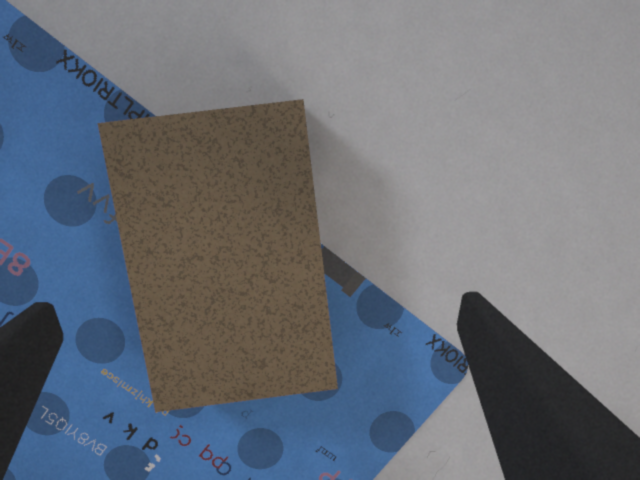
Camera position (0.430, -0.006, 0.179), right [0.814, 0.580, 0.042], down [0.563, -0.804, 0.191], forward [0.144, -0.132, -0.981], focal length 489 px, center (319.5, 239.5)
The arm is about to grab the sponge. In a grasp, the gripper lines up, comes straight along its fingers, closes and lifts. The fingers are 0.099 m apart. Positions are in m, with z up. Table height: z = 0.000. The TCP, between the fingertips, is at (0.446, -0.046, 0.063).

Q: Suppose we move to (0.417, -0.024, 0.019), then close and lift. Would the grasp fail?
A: No.

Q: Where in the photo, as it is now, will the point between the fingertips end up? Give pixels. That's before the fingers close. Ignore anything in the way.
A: (235, 168)

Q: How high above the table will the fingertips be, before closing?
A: 0.019 m
